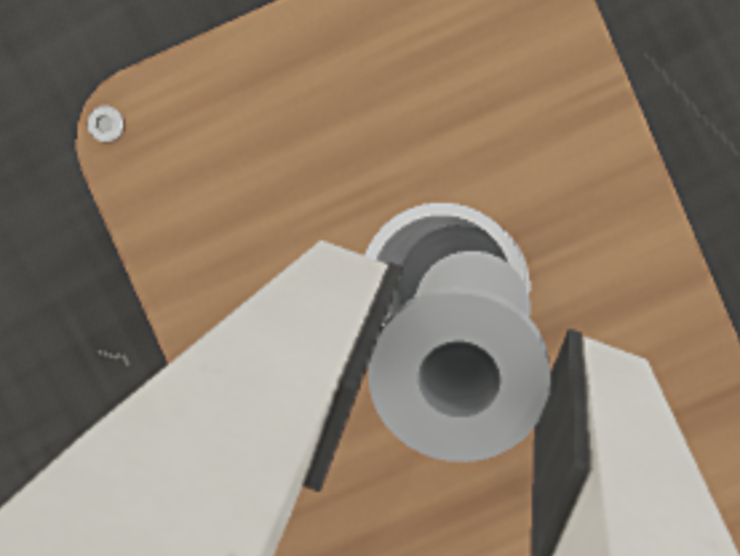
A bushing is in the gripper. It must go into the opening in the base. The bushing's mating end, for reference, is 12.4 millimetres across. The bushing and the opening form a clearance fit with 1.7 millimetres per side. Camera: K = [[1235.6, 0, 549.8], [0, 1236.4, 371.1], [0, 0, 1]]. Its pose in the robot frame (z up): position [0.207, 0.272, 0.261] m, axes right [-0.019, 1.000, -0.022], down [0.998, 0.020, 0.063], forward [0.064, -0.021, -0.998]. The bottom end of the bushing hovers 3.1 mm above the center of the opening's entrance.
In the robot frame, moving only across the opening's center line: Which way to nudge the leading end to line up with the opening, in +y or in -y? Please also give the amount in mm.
3.7 mm -y
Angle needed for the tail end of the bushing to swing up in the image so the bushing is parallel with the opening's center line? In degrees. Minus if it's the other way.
18
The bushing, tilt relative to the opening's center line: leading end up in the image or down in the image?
Up
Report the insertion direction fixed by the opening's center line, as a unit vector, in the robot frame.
[0.00, 0.00, -1.00]
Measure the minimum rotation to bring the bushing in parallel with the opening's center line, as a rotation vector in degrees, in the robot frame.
[2, -18, 0]
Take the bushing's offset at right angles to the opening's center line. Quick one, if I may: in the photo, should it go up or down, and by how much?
Up, 2.2 mm
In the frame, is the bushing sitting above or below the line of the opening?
Below
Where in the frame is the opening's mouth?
[441, 286]
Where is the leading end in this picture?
[472, 306]
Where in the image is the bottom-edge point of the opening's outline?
[442, 357]
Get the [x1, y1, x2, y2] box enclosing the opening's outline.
[370, 214, 512, 357]
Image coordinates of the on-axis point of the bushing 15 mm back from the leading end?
[463, 355]
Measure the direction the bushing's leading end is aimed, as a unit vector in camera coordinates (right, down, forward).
[0.00, -0.37, 0.93]
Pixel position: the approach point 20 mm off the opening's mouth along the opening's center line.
[418, 285]
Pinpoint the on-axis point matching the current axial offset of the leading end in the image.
[438, 286]
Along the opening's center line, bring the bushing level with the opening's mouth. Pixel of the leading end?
[475, 306]
